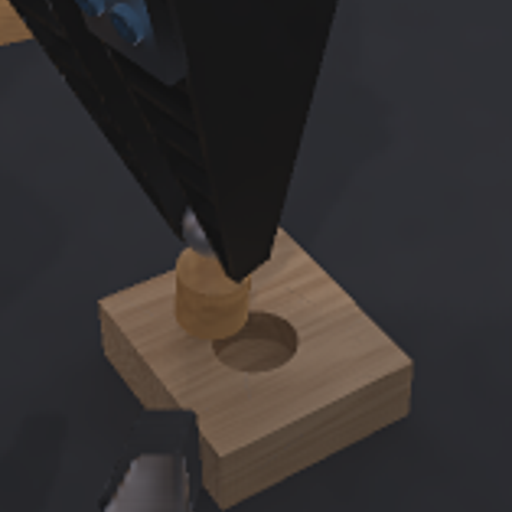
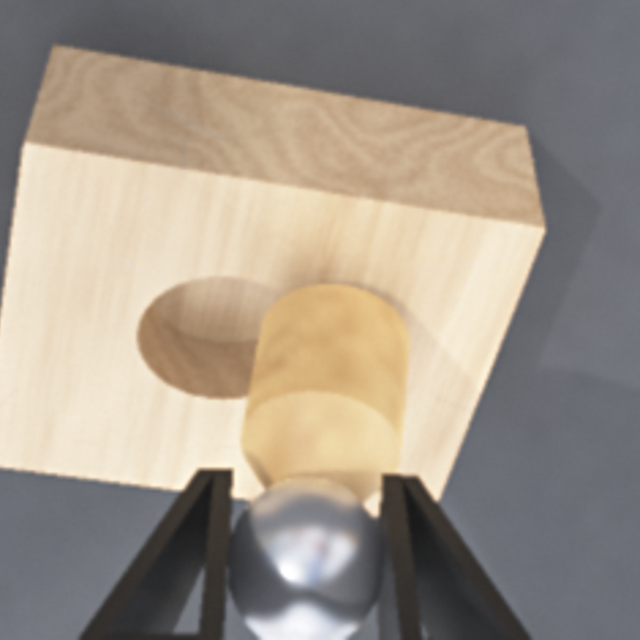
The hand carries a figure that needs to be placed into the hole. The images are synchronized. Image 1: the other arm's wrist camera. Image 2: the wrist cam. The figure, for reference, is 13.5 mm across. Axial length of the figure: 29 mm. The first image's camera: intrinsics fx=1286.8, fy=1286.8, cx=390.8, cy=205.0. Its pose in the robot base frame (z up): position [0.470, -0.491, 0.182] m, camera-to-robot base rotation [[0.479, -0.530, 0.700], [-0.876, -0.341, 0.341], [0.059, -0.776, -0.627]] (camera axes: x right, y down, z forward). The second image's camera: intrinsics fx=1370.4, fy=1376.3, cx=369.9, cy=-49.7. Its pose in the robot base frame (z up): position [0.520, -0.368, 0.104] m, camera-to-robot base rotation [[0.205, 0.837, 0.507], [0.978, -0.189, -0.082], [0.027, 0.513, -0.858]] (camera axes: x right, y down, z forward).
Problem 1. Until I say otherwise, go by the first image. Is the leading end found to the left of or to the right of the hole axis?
Left

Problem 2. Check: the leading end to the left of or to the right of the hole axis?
Left

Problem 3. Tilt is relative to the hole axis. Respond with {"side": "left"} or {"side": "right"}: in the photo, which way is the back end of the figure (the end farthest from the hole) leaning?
{"side": "right"}

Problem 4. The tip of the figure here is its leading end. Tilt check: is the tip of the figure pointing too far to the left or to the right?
left

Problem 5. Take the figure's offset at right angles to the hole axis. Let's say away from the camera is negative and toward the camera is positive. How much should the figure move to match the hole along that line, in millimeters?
+6.7 mm

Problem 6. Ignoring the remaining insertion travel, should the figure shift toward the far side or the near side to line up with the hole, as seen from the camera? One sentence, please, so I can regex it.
It should shift toward the near side.

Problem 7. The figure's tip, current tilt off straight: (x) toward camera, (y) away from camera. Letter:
y

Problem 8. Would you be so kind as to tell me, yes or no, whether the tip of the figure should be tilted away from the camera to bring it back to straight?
No
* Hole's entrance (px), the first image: x=255, y=341
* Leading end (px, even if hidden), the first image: x=211, y=314
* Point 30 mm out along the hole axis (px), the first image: x=253, y=214
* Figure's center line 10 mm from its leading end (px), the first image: x=213, y=277
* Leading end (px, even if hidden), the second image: x=335, y=335
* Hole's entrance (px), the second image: x=223, y=340
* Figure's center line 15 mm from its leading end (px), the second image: x=317, y=474
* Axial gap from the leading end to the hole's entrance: 0.8 mm
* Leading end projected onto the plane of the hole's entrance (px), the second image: x=335, y=328
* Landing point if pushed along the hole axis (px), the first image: x=211, y=317

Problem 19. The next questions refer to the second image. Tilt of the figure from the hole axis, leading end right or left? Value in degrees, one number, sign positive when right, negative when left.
6

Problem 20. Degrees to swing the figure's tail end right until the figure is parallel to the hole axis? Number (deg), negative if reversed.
6
